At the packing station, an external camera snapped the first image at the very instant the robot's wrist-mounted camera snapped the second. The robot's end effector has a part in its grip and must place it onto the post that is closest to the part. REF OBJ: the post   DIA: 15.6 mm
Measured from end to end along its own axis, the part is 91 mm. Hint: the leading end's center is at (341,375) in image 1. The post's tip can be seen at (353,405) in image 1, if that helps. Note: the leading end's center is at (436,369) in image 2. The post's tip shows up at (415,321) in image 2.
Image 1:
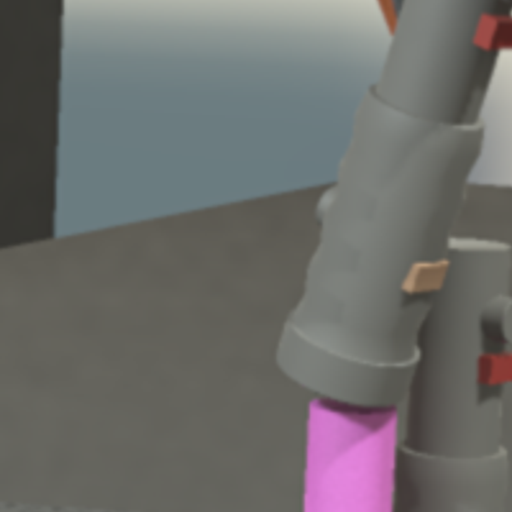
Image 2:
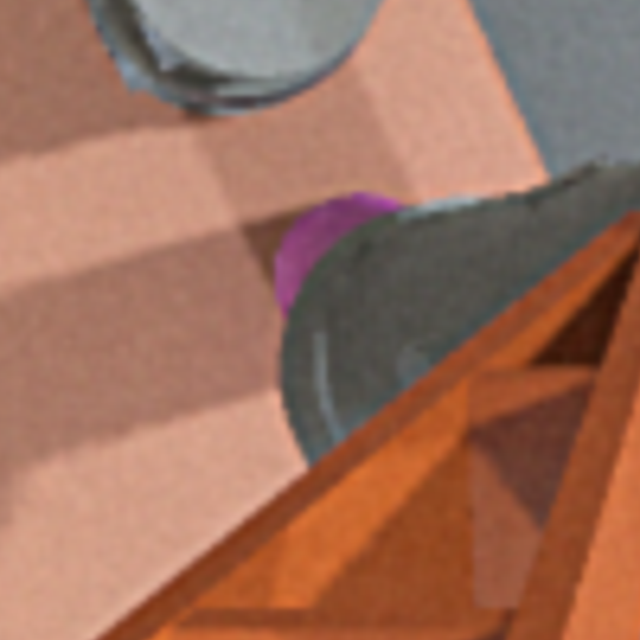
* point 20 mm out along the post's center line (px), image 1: (359,294)
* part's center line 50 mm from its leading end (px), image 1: (424,114)
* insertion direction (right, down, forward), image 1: [-0.05, 0.99, 0.09]
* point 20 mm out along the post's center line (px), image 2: (439,339)
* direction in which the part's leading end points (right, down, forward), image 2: [-0.50, 0.13, 0.85]
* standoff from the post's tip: 5.7 mm
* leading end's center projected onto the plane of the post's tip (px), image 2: (429,363)
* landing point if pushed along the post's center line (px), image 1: (339,407)
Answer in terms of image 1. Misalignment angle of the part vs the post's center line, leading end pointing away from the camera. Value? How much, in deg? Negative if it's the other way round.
12
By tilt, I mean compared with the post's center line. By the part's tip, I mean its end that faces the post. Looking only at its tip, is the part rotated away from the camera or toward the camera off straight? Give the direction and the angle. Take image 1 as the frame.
Away from the camera, 12°
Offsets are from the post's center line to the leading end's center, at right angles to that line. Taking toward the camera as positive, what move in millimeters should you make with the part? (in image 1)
-2.3 mm
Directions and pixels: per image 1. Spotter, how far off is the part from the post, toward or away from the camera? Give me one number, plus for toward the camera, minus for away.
+2.3 mm
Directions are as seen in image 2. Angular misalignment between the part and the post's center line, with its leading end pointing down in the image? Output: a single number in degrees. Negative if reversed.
7
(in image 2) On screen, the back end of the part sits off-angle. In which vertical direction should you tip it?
Down
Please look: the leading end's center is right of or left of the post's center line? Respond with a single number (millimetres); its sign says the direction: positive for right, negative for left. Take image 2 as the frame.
1.0
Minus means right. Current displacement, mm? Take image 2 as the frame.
-1.0 mm
